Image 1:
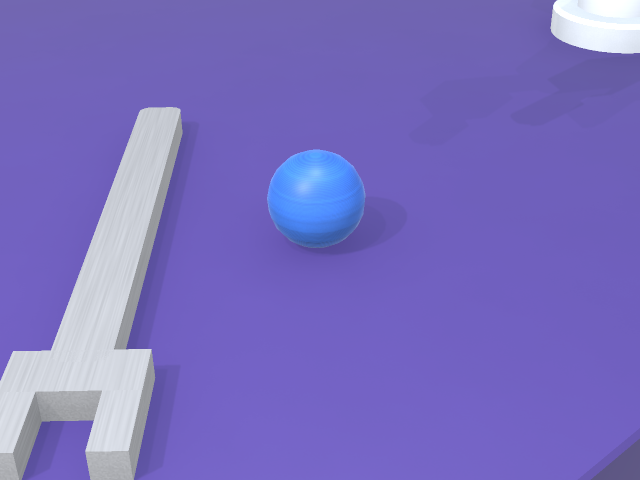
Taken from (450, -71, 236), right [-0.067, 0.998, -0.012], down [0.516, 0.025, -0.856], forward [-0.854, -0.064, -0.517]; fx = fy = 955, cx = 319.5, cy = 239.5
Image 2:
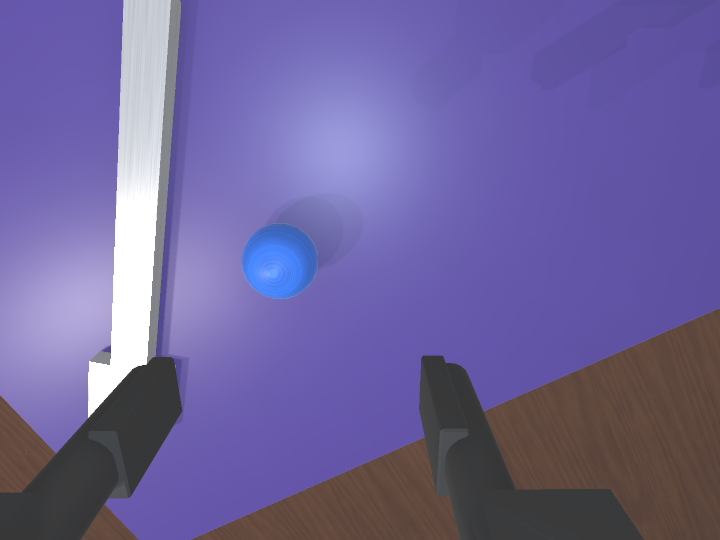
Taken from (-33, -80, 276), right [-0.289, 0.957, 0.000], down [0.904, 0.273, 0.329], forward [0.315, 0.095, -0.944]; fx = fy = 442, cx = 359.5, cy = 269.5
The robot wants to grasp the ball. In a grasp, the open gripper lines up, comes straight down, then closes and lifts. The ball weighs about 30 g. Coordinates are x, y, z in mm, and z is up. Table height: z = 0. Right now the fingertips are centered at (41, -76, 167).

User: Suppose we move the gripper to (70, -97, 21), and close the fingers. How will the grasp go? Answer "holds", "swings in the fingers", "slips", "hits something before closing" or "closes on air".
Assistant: holds
